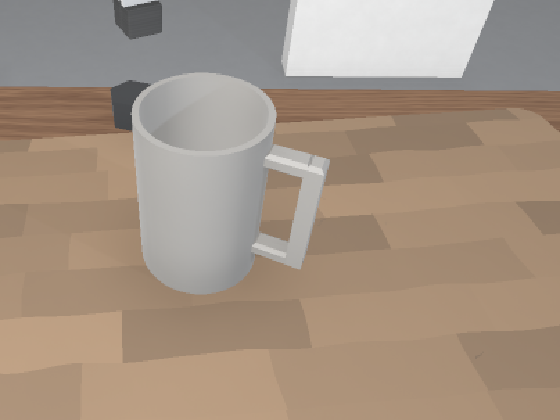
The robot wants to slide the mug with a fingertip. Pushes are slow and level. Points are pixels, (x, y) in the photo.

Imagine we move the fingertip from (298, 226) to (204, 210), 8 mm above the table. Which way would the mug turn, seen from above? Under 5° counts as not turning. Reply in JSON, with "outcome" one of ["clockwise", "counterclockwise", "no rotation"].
{"outcome": "counterclockwise"}
